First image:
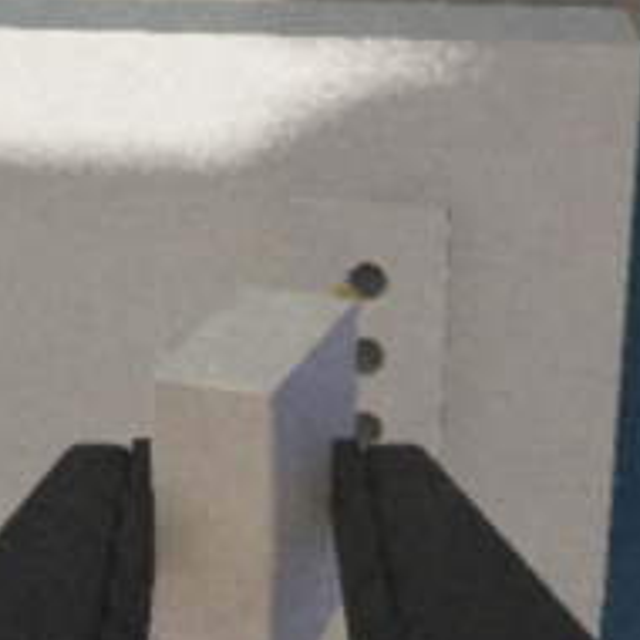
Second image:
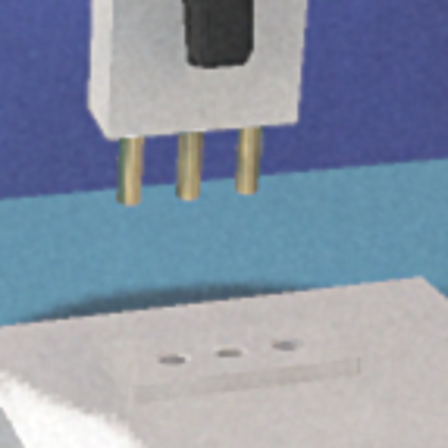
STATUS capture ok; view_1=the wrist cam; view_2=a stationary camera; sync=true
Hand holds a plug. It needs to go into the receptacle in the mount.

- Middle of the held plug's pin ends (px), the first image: (342, 388)
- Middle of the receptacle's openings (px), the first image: (365, 358)
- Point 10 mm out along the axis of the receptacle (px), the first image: (356, 394)
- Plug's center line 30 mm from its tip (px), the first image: (217, 541)
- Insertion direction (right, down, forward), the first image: [0.16, -0.29, 0.94]
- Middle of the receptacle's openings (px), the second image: (229, 350)
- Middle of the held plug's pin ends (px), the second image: (187, 194)
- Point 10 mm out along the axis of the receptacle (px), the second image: (229, 280)
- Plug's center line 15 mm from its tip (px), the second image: (194, 90)
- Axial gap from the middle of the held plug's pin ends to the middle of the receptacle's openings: 22.6 mm
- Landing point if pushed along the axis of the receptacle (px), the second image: (190, 356)
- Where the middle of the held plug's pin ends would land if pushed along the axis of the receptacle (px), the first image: (364, 305)
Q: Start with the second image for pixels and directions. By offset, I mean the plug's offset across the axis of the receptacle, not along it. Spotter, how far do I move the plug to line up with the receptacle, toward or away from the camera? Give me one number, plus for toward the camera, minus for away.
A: -1.9 mm
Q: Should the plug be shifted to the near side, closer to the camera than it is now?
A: No
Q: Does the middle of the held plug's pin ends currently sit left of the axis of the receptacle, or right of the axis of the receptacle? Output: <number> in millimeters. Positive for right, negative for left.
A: -5.3
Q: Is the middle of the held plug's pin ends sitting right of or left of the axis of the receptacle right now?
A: Left
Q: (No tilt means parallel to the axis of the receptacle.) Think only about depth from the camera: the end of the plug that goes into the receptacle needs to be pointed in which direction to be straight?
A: Toward the camera
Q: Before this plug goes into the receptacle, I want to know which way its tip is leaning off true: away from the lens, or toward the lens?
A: Away from the lens
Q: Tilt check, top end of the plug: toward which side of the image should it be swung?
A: Left
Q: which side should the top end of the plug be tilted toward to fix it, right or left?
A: left
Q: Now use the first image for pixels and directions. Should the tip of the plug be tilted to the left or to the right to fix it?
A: The tip should be tilted to the left.
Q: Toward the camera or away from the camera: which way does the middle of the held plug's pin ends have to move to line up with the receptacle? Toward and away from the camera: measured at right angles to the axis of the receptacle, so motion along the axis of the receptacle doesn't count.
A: Away
